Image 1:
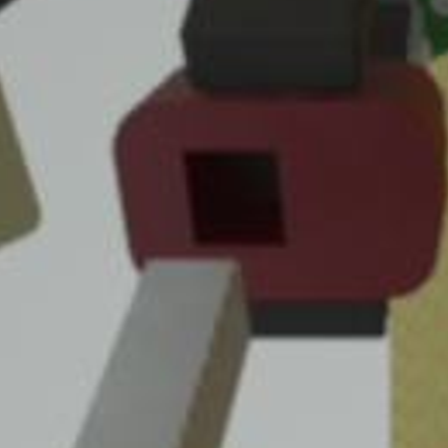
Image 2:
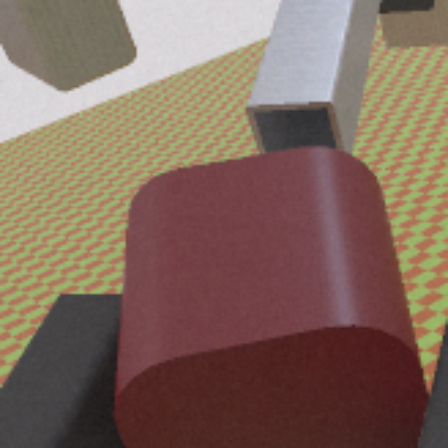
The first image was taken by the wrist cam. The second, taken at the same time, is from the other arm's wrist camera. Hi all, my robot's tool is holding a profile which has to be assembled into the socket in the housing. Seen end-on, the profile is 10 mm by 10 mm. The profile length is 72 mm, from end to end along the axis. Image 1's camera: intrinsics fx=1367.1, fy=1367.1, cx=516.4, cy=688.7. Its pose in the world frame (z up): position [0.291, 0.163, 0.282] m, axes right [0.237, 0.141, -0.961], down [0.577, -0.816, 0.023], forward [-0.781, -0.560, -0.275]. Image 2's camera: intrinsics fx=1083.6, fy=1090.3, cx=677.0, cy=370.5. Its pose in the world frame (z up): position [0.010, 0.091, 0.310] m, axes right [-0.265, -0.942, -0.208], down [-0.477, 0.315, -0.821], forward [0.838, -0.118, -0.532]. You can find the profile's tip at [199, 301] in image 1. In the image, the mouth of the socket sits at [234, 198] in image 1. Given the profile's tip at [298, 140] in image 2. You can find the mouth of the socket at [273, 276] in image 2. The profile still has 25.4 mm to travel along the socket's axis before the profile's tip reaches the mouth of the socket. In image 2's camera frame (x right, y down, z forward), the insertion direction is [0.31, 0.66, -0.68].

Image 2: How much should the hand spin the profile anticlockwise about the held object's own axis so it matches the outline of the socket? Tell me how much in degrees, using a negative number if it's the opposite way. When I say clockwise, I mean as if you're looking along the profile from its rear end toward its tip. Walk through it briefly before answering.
Across its tip, its midline runs from [255, 143] to [341, 138]
Matched to the socket, that would run from [255, 143] to [341, 138]
So it's rolled about 0°
Final answer: 0
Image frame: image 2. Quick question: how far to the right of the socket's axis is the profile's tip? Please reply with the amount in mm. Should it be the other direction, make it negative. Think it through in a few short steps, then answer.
Tip at [298, 140], socket at [273, 276]
Gap along the axis ≈ 25.4 mm
Pushed straight in, it lands at [315, 270]
Its miss has a component of 43.0 px to the right
Scale that way ≈ 10.32 px/mm
Offset = 43.0 / 10.32 = 4.2 mm
Final answer: +4.2
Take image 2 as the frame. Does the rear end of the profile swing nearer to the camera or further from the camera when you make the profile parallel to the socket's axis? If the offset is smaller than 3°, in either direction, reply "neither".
neither
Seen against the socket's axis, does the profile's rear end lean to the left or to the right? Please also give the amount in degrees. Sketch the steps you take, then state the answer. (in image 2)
Tip at [298, 140]
30 mm back along its center line: [328, 21]
If it were straight, that would be at [283, 27]
The difference has a component of 45.4 px to the right
At about 7.6 px/mm, that's 45.4 / 7.6 = 6.0 mm
Its rear end leans asin(6.0 / 30) = 12° that way, so its tip points to the left
Final answer: Right, 12°
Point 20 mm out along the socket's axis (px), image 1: [202, 247]
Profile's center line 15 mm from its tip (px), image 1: [174, 379]
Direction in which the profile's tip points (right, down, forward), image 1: [0.01, -0.72, 0.69]
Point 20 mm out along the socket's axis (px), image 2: [264, 170]
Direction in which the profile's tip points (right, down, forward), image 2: [0.11, 0.70, -0.71]
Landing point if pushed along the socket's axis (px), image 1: [240, 233]
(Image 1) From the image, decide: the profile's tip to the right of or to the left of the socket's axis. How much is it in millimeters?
Right, 0.2 mm
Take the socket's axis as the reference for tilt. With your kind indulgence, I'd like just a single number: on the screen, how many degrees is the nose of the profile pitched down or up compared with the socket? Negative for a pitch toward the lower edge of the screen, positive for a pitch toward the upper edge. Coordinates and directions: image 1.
+12°
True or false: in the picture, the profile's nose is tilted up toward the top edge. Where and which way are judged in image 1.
True
